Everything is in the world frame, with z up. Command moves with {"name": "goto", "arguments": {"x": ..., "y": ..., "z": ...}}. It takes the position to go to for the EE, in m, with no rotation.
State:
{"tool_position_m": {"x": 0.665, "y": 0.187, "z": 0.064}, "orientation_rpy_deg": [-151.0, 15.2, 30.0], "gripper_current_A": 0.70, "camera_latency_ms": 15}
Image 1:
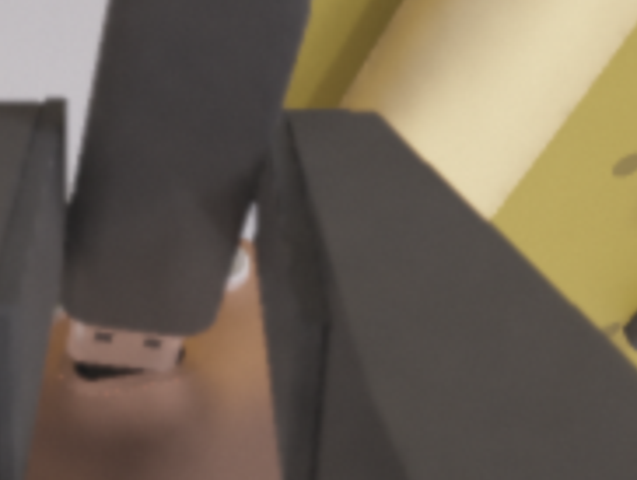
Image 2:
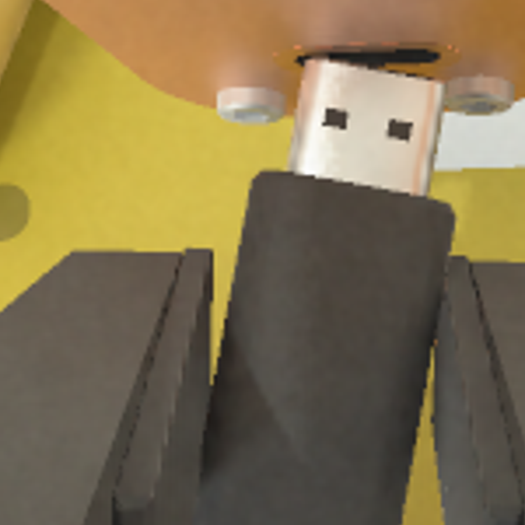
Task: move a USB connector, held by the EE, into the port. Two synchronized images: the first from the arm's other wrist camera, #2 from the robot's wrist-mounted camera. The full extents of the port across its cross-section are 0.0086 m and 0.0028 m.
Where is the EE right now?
{"x": 0.665, "y": 0.187, "z": 0.064}

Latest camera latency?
15 ms

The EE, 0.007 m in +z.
{"name": "goto", "arguments": {"x": 0.665, "y": 0.187, "z": 0.071}}
